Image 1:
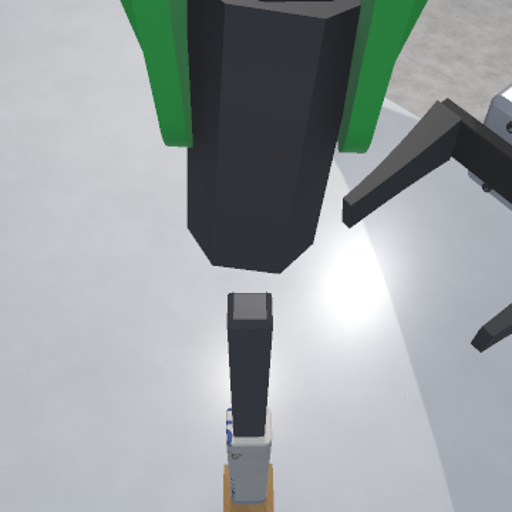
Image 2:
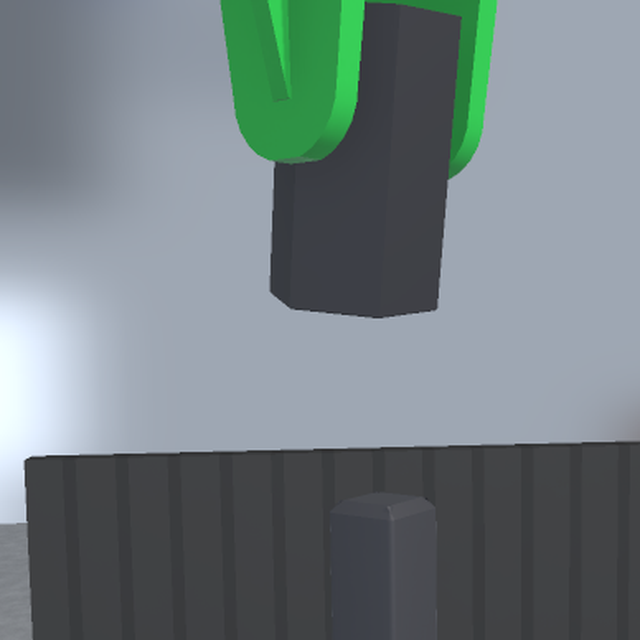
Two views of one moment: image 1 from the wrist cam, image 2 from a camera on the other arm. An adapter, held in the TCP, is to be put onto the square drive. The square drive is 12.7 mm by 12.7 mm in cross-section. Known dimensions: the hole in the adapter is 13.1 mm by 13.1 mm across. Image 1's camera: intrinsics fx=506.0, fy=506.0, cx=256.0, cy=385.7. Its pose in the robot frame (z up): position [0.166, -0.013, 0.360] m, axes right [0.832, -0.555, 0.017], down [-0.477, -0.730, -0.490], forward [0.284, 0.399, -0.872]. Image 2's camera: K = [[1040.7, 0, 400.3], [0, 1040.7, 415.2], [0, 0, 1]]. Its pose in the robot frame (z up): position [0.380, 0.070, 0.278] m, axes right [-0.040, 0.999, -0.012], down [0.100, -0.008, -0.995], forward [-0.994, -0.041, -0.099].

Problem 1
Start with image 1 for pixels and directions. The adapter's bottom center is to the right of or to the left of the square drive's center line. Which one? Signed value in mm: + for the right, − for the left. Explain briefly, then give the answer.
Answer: Bottom at (250, 236), square drive at (249, 306)
Gap along the axis ≈ 31.4 mm
Pushed straight on, it lands at (249, 322)
Its miss has a component of 0.2 px to the left
Scale that way ≈ 3.64 px/mm
Offset = 0.2 / 3.64 = 0.1 mm
Answer: -0.1
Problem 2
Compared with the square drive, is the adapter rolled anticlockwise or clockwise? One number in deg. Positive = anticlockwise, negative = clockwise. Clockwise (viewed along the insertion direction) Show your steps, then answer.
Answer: Across its bottom, its midline runs from (198, 246) to (297, 227)
Matched to the square drive, that would run from (194, 232) to (304, 240)
So it's rolled about 25° anticlockwise
Answer: 25
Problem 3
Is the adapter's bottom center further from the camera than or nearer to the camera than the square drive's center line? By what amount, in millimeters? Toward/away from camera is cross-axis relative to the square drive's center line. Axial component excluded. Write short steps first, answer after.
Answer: Image 1: bottom at (250, 236), square drive at (249, 306)
Image 2: bottom at (352, 302), square drive at (383, 498)
Let g be the gap along the axis, d the offset away from image 1's camera, and s the offset to the right in image 1
s ≈ -0.1 mm
In image 1 it looks 15.0 mm out along the axis: 0.62 g + 0.78 d = 15.0
In image 2 it looks 31.5 mm out along the axis: 0.98 g - 0.11 d - 0.14 s = 31.5
Solving: g = 31.5 mm, d = -5.8 mm
Answer: Nearer, 5.8 mm
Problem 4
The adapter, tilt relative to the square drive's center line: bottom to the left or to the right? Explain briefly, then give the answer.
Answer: Bottom at (250, 236)
30 mm back along its center line: (267, 87)
If it were straight, that would be at (251, 101)
The difference has a component of 16.4 px to the right
At about 5.91 px/mm, that's 16.4 / 5.91 = 2.8 mm
Its upper end leans asin(2.8 / 30) = 5° that way, so its bottom points to the left
Answer: Left
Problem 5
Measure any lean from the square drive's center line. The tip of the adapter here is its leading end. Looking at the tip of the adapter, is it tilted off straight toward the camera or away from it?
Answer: Toward
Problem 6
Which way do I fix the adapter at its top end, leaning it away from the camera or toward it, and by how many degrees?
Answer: Toward the camera, 10°
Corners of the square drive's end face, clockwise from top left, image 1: (231, 291), (268, 291), (269, 321), (230, 321)
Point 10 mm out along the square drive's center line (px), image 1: (250, 282)
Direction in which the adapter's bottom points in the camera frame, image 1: [-0.11, 0.63, 0.77]
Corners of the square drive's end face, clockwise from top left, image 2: (336, 500), (376, 490), (428, 496), (390, 506)
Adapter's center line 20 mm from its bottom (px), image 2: (359, 174)
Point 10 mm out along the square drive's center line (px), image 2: (382, 436)
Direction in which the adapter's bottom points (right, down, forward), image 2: [-0.07, 0.96, 0.27]
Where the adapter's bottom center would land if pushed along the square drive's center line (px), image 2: (355, 495)
